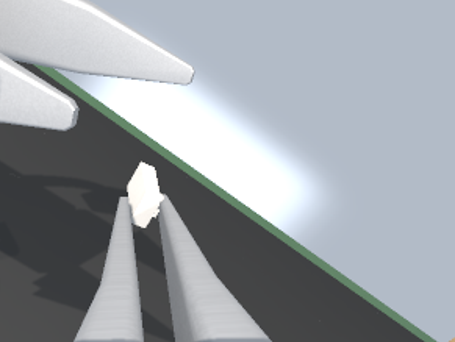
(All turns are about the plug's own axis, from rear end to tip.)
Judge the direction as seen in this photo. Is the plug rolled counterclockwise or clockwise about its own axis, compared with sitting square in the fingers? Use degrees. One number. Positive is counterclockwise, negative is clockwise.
-28
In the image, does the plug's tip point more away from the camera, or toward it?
away
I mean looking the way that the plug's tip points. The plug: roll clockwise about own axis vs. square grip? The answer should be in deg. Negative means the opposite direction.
+28
